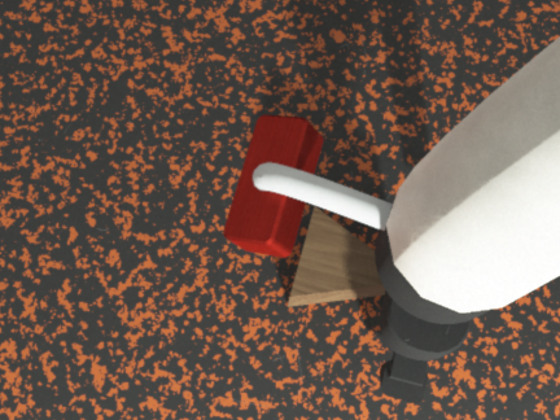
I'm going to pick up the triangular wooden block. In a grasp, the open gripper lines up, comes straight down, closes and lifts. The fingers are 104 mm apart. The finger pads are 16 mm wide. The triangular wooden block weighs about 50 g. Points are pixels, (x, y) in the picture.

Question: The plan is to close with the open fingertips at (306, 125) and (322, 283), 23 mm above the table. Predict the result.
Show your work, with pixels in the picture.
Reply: Way in: a finger hits the triangular wooden block at (338, 279).
Answer: A finger hits the triangular wooden block on the way in.
